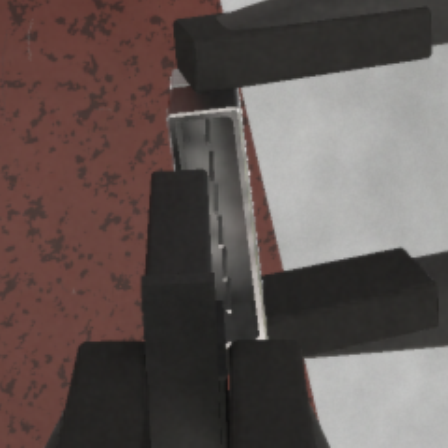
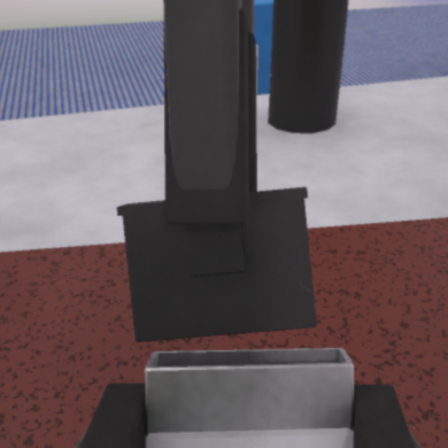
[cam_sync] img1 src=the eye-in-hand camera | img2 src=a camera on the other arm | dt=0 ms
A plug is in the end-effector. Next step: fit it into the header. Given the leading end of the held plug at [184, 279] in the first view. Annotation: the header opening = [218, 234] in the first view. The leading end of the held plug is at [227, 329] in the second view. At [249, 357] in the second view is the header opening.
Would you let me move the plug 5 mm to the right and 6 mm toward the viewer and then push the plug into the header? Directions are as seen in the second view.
No. Swing the plug's tail end 5° to the right, pivoting on its leading end. Roll it 5° anticlockwise, as seen from its tail end. Then make that move, and slide it straight in.
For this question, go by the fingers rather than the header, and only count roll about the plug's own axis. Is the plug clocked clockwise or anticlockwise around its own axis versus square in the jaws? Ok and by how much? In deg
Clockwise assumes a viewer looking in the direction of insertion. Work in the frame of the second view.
2° anticlockwise
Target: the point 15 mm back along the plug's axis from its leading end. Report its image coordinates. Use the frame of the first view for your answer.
[184, 342]
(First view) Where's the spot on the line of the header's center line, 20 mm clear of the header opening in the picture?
[220, 303]
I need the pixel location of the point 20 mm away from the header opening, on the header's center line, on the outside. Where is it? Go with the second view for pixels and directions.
[248, 261]
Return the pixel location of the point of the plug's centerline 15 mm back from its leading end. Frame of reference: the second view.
[220, 261]
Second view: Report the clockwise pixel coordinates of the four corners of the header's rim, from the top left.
[157, 352], [339, 349], [347, 362], [151, 366]
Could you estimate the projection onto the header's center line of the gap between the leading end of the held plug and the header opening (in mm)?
4
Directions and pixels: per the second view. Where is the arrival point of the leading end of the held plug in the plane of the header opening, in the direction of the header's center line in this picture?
[227, 349]
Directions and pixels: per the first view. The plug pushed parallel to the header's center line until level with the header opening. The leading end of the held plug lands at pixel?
[185, 265]
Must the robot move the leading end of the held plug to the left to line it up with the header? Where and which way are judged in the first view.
no
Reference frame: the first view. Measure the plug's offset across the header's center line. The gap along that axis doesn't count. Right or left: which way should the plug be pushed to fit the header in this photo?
It should be pushed to the right.
